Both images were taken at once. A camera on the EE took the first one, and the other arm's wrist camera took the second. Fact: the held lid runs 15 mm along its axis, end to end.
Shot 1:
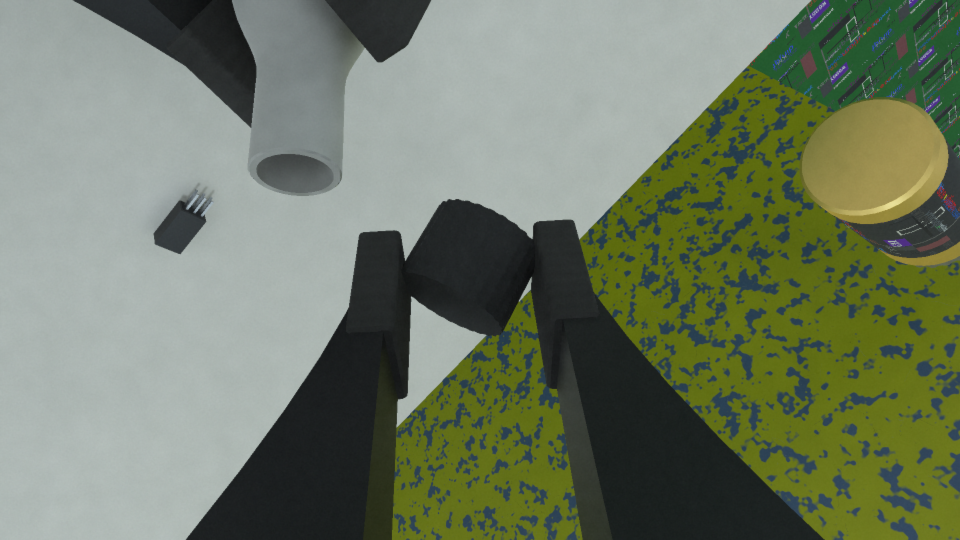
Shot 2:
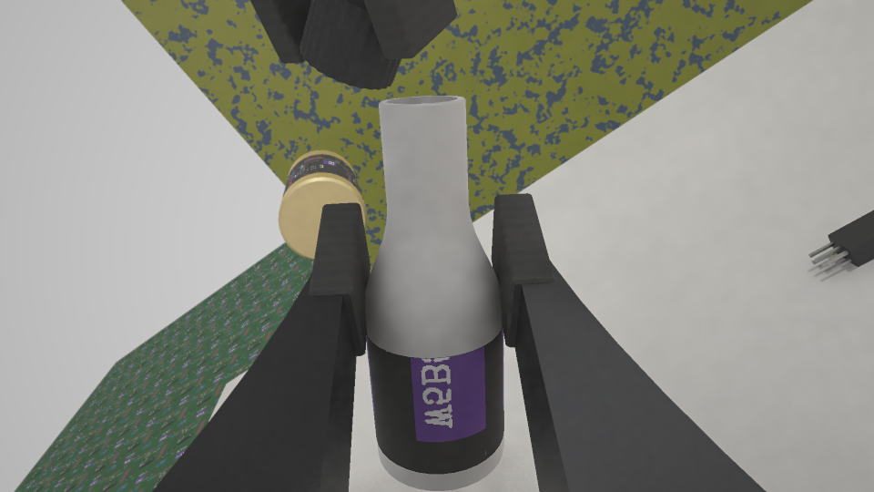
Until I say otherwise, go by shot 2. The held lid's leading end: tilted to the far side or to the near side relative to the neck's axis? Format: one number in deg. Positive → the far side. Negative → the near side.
21
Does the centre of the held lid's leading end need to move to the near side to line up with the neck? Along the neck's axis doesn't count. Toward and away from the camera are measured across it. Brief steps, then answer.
Shot 2: leading end at (347, 64), neck at (422, 99)
Shot 1: leading end at (488, 234), neck at (295, 174)
Let g be the gap along the axis, d the offset away from shot 2's camera, and s the offset to the right in shot 2
s ≈ -13.0 mm
In shot 2 it looks 8.0 mm out along the axis: 1.0 g + 0.09 d + 0.01 s = 8.0
In shot 1 it looks 33.0 mm across the axis (right is positive): 0.86 d - 0.52 s = 33.0
Solving: g = 5.4 mm, d = 30.5 mm
Final answer: yes
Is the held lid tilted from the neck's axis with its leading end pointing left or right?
left
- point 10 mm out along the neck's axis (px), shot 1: (291, 232)
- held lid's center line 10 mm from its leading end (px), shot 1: (462, 281)
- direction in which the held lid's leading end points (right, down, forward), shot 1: [0.46, -0.83, 0.33]
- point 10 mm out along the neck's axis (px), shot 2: (418, 34)
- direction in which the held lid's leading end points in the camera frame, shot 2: [-0.38, 0.72, 0.58]
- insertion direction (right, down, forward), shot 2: [0.05, 0.94, 0.35]
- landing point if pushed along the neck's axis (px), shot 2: (350, 90)
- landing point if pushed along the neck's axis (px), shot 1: (486, 208)
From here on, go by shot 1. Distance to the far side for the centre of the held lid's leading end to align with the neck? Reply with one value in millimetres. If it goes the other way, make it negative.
-10.7
